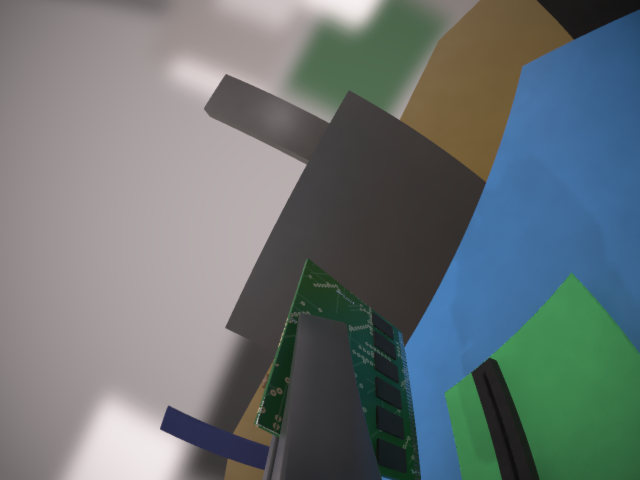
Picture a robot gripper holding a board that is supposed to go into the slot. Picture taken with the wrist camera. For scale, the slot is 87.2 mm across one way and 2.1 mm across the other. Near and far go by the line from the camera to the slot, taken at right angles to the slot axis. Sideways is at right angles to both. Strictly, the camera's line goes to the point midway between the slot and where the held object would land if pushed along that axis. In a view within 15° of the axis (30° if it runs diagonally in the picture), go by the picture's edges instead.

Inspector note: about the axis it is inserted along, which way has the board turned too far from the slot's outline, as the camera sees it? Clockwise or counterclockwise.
counterclockwise

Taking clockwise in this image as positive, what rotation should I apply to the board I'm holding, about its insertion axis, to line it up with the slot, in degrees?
+2°

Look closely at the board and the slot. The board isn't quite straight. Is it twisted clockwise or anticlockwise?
anticlockwise

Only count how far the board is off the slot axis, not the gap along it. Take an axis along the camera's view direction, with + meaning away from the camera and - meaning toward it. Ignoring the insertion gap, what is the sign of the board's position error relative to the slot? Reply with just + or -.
+

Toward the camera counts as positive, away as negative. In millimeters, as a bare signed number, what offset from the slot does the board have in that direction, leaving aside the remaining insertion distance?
-33.1

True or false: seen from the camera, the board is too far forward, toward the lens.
False

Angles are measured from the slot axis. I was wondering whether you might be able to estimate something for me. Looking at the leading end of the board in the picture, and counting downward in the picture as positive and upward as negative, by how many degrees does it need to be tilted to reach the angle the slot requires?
-10°

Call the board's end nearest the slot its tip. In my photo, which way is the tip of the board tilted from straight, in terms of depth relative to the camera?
Away from the camera

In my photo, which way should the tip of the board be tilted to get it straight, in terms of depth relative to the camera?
Toward the camera

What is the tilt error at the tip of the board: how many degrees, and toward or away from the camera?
8° away from the camera

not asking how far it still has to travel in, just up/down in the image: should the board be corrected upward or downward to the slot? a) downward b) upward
a

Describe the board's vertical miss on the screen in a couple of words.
Too far up

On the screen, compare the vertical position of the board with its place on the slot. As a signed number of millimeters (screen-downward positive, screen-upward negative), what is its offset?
-15.7 mm
